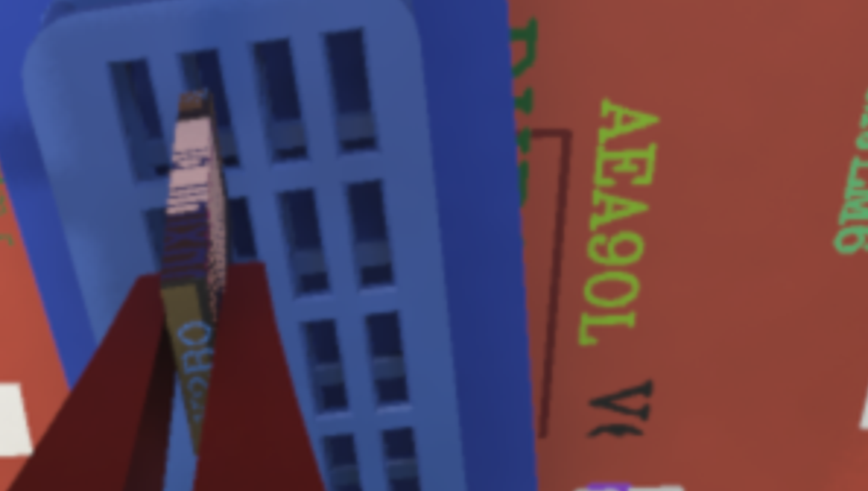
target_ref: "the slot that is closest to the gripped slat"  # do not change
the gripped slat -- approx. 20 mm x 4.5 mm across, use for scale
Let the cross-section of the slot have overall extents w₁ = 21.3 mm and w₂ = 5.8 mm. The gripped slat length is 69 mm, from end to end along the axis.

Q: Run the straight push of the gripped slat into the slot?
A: No. Tilt the gripped slat's back end 10 degrees to the far side, pivoting on its tip. Then slide it straight in.
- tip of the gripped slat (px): (206, 154)
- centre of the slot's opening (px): (210, 115)
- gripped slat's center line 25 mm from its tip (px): (204, 214)
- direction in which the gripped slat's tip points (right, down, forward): [-0.05, -0.39, 0.92]
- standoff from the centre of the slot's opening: 13.3 mm
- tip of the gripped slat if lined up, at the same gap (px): (205, 154)
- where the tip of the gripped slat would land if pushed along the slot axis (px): (211, 115)
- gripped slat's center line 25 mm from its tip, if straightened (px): (195, 242)
